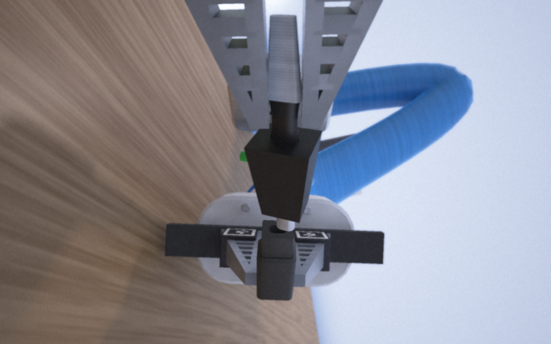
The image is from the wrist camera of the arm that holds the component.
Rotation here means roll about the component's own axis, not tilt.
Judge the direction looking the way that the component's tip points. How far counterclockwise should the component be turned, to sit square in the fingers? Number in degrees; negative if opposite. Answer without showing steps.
18
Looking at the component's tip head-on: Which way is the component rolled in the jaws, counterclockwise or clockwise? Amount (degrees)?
Counterclockwise, 18°
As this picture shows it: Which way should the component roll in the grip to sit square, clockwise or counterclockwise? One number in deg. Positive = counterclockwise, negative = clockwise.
18
